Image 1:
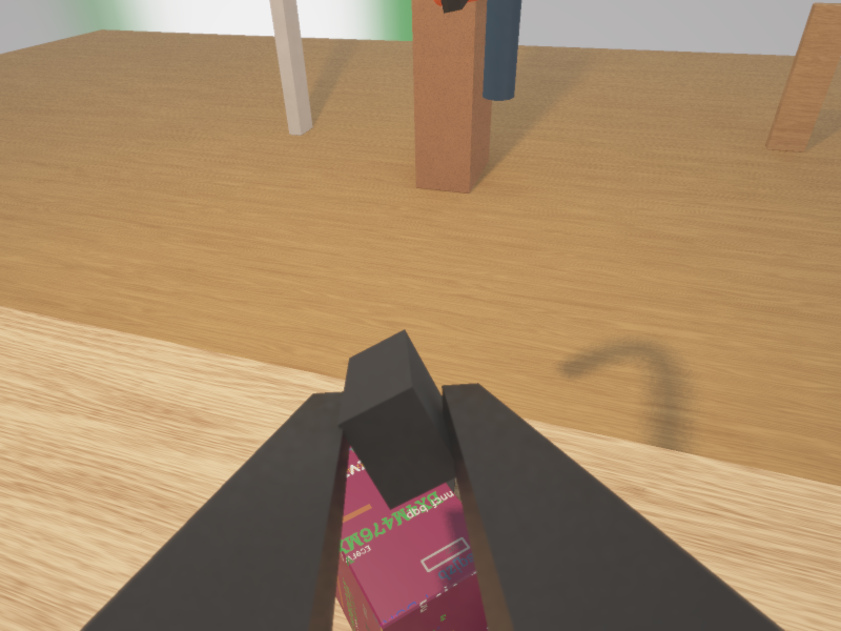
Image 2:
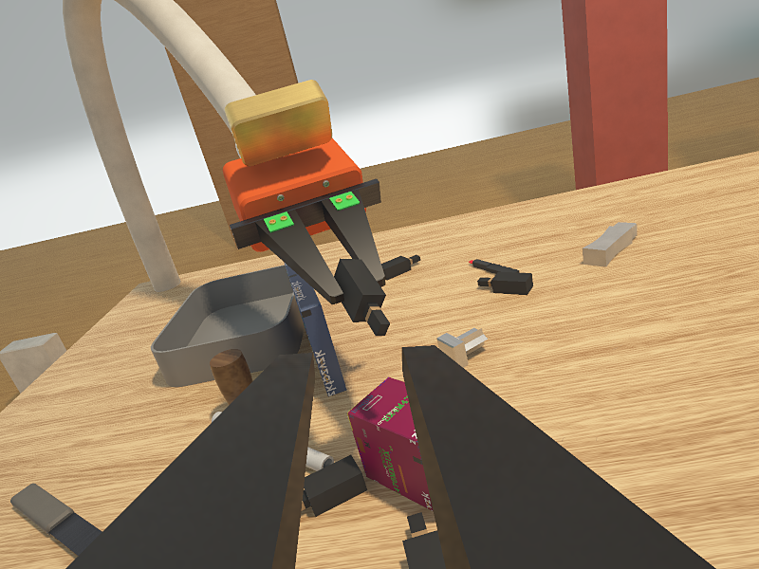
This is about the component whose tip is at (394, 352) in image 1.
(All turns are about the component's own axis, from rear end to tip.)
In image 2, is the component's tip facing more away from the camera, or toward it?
Toward

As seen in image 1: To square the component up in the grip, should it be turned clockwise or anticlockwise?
Clockwise
